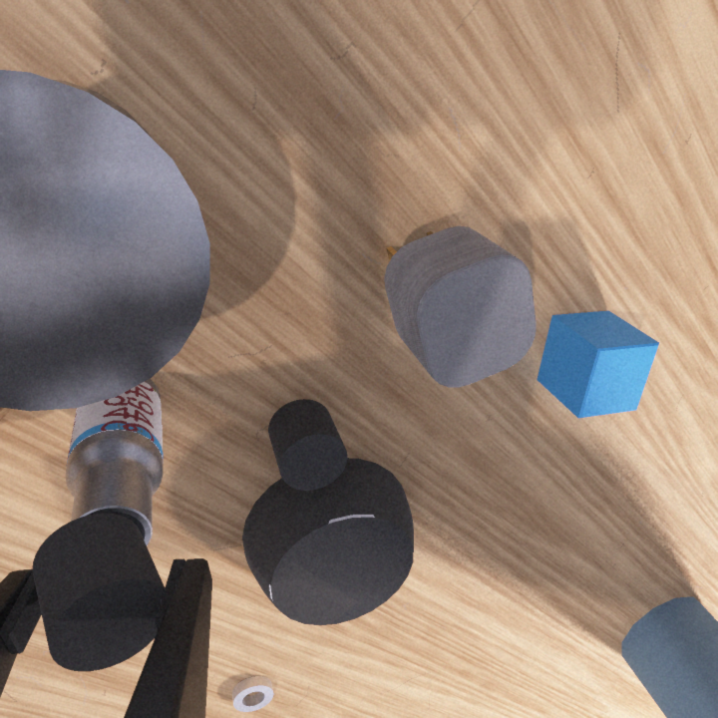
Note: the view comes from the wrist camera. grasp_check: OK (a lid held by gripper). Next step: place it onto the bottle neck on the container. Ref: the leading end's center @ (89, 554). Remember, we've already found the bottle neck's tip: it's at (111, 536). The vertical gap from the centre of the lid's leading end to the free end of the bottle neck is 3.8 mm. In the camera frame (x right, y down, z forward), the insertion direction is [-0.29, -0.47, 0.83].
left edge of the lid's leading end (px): (32, 566)
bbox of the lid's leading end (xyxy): [32, 512, 141, 595]
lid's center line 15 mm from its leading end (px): (106, 607)
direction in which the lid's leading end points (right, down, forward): [-0.54, -0.42, 0.73]
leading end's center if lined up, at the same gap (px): (110, 550)
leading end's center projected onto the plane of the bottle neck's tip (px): (90, 541)
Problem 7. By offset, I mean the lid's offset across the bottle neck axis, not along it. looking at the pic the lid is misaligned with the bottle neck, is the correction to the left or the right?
to the right
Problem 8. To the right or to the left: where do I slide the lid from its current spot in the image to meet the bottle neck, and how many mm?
To the right, 3.9 mm
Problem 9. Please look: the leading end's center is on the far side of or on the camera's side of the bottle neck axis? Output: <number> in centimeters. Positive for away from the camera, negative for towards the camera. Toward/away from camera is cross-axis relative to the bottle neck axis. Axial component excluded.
0.11
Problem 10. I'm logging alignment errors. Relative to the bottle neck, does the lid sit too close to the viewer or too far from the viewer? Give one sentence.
It sits too far from the viewer.
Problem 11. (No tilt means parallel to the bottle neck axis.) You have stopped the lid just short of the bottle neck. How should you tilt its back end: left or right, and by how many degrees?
Left, 15°
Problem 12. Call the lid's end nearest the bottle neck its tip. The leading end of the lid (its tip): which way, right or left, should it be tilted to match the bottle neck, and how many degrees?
Right, 15°
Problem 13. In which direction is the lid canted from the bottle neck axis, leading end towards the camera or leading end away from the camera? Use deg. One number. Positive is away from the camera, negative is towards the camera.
4
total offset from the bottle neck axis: 0.40 cm
